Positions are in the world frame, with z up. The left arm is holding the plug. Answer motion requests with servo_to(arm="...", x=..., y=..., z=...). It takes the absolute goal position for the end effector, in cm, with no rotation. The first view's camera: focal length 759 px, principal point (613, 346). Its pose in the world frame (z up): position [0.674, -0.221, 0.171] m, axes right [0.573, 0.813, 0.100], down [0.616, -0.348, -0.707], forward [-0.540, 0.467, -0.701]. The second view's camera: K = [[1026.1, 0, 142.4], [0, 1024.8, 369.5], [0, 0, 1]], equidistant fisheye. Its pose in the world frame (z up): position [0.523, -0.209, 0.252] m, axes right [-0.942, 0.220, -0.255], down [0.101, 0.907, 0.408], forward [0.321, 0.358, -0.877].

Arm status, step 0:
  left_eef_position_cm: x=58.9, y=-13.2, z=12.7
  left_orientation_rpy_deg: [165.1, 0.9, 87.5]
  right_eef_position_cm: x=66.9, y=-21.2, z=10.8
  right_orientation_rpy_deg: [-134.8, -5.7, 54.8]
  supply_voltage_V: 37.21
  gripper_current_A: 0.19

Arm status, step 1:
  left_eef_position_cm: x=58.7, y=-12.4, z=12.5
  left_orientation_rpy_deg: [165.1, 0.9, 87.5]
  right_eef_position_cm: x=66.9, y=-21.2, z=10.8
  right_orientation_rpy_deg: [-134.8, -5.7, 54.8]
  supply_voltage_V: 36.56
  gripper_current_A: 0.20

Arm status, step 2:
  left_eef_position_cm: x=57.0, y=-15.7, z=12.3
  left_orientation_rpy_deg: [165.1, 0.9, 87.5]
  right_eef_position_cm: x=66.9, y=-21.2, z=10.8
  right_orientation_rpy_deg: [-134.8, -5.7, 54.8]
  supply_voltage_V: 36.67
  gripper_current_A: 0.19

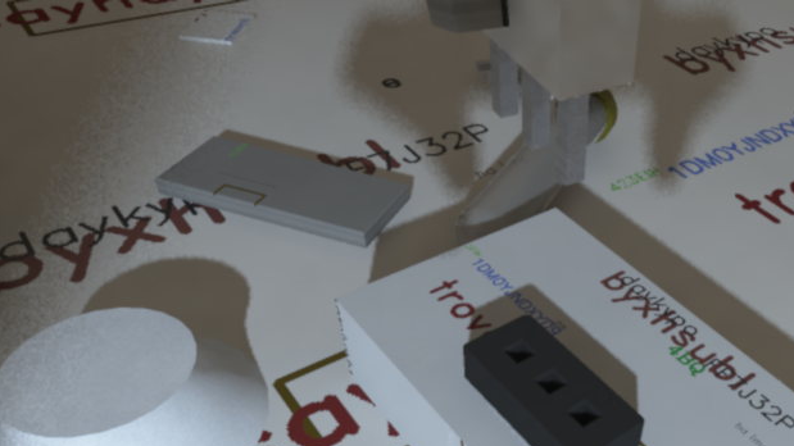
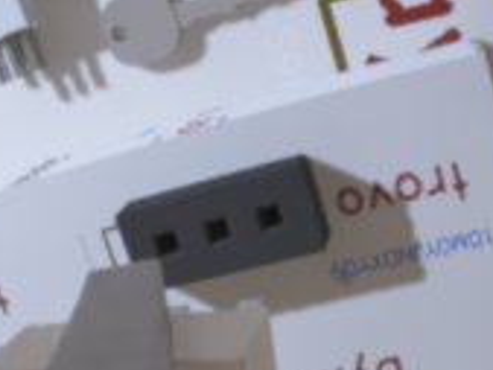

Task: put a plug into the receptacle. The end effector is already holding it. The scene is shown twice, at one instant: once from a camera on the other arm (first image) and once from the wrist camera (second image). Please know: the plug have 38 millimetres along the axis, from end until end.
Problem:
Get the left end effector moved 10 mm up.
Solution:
servo_to(arm="left", x=57.0, y=-15.7, z=13.3)
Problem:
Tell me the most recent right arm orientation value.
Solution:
[-134.8, -5.7, 54.8]
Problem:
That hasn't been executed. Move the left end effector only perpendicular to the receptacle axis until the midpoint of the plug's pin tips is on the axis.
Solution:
servo_to(arm="left", x=57.6, y=-15.4, z=12.3)
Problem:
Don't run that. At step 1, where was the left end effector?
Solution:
x=58.7, y=-12.4, z=12.5
